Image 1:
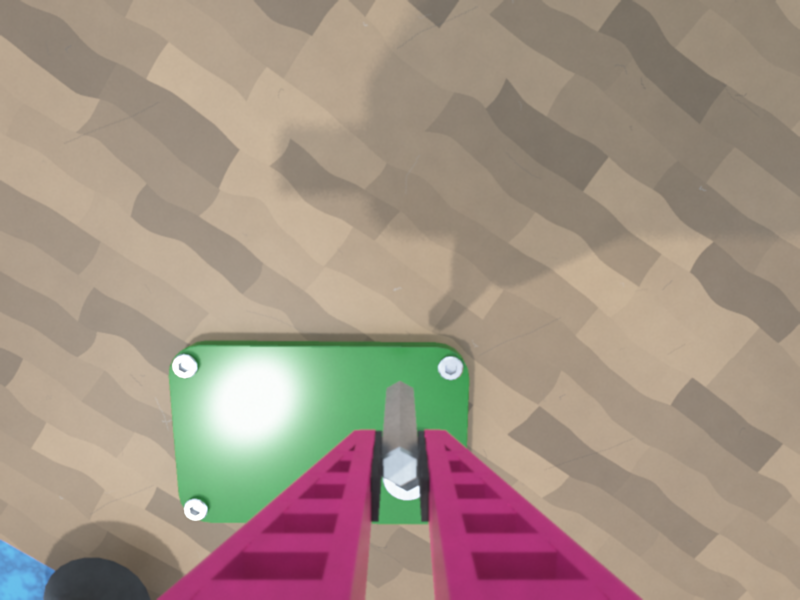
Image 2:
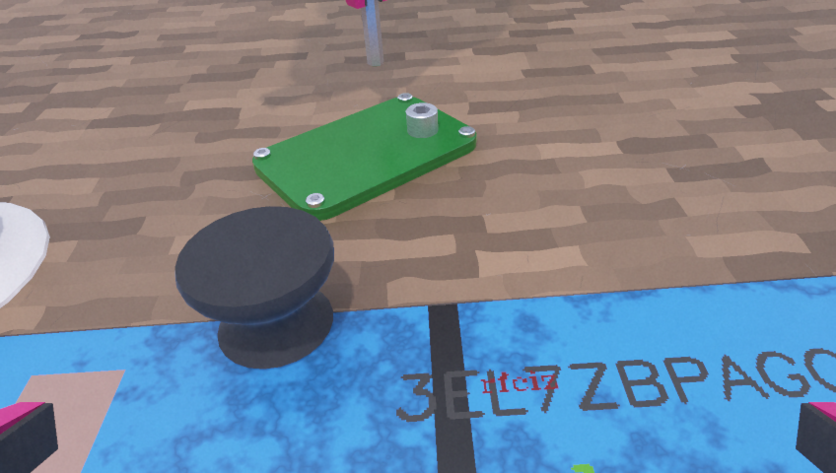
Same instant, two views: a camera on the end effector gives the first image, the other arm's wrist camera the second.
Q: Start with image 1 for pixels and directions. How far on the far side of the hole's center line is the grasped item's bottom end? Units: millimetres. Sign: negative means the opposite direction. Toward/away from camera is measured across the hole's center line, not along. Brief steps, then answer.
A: Image 1: tip at (400, 394), hole at (407, 478)
Image 2: tip at (375, 63), hole at (421, 109)
Let g be the gap along the axis, d the offset away from image 1's camera, and s the offset to the right in image 1
s ≈ -1.5 mm
In image 1 it looks -18.0 mm out along the axis: 0.52 g + 0.86 d + 0.01 s = -18.0
In image 2 it looks 20.2 mm out along the axis: 0.89 g - 0.36 d + 0.28 s = 20.2
Solving: g = 11.8 mm, d = -28.1 mm
Answer: -28.1
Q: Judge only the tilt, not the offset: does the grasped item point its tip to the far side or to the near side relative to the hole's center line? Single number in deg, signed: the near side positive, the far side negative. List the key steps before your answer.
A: If it were straight, the grasped item would be seen about 22° from end-on
It's seen about 22° from end-on
Its back end leans 22 - 22 = 0°
Answer: 0
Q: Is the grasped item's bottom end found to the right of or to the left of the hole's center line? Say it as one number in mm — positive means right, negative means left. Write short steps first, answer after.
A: Tip at (400, 394), hole at (407, 478)
Gap along the axis ≈ 11.7 mm
Pushed straight in, it lands at (400, 377)
Its miss has a component of 5.6 px left
Scale that way ≈ 3.86 px/mm
Offset = 5.6 / 3.86 = 1.5 mm
Answer: -1.5
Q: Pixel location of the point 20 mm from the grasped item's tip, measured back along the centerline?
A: (400, 434)
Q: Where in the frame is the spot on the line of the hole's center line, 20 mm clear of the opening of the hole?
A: (408, 528)
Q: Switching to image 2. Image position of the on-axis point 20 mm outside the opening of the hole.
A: (418, 63)
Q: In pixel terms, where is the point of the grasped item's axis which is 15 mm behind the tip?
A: (372, 28)
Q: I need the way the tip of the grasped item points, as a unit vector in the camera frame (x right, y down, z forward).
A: [0.05, 0.77, 0.64]
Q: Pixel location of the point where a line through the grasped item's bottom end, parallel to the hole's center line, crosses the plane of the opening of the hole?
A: (378, 89)
